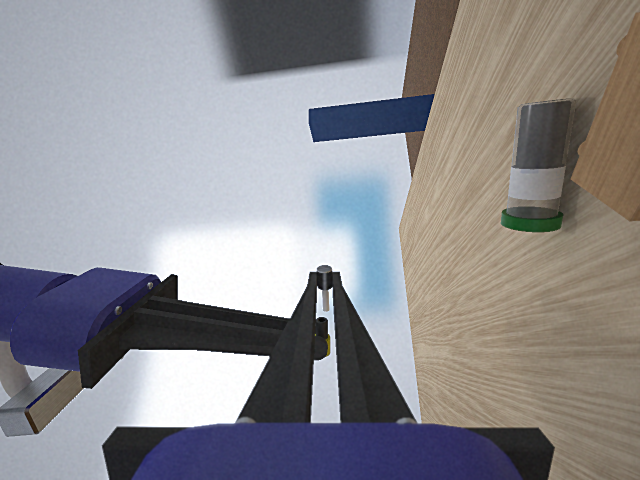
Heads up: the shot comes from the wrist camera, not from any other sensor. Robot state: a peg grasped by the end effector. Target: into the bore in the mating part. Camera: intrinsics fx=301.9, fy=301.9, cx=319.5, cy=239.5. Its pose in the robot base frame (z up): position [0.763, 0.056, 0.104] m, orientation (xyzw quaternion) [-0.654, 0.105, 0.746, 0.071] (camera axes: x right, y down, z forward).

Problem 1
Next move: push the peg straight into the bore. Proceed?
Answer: Not yet. Tilt the peg's rear end 7.0° away from the camera, pivoting on its tip. Move the peg 3.0 mm left and 2.0 mm away from the camera. Then guide it straight in.
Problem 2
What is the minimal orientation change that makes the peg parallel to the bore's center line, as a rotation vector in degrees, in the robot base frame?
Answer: [0, 1, 7]
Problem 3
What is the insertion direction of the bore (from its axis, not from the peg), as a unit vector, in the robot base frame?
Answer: [-0.51, -0.86, 0.08]
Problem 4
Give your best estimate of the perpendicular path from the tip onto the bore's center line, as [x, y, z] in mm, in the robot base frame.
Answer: [-1.4, 1.1, 3.2]
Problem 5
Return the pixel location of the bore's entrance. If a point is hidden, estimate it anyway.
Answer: (321, 319)
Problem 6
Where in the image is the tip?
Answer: (326, 310)
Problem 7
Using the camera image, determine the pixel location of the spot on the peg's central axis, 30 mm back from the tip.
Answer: (324, 269)
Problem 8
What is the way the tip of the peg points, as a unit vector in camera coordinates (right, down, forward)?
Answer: [0.05, 0.92, 0.40]
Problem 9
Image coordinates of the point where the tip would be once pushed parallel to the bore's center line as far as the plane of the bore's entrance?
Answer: (326, 321)
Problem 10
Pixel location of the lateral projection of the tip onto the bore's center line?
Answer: (321, 308)
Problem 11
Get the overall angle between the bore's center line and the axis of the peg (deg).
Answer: 7.1°
